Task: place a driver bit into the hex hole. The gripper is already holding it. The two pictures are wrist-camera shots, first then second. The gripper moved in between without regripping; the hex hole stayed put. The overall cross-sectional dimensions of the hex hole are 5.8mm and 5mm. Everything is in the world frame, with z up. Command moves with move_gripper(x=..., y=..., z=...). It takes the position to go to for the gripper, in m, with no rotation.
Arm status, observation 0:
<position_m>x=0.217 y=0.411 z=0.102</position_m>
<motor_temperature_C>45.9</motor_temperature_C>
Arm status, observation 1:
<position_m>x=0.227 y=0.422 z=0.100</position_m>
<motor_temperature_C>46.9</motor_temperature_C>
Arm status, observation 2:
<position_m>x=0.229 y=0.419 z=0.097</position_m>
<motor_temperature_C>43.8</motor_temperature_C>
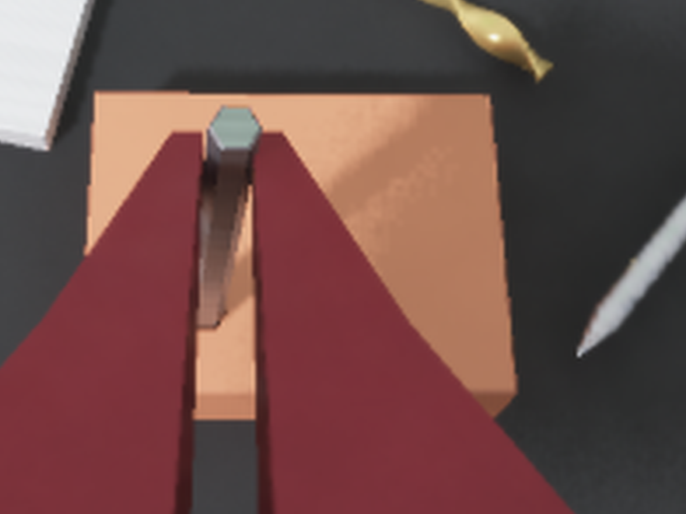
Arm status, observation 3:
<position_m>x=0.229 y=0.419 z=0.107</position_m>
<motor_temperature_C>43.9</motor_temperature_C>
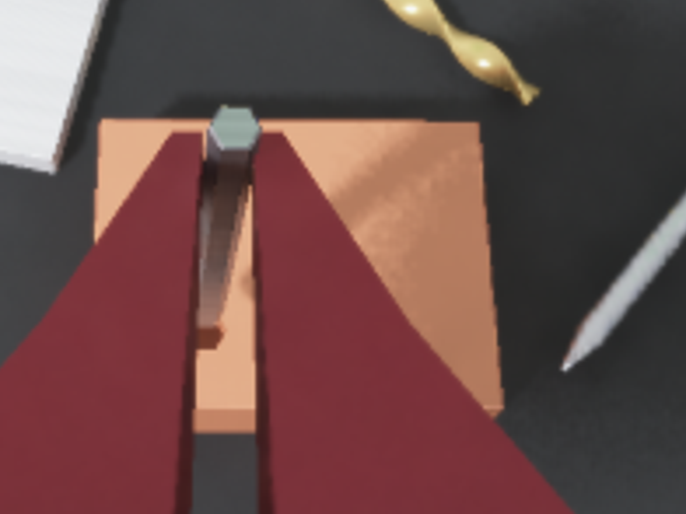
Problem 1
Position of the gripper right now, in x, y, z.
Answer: x=0.229 y=0.419 z=0.107
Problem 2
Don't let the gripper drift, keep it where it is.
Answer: move_gripper(x=0.229, y=0.419, z=0.107)
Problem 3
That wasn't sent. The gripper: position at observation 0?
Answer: x=0.217 y=0.411 z=0.102
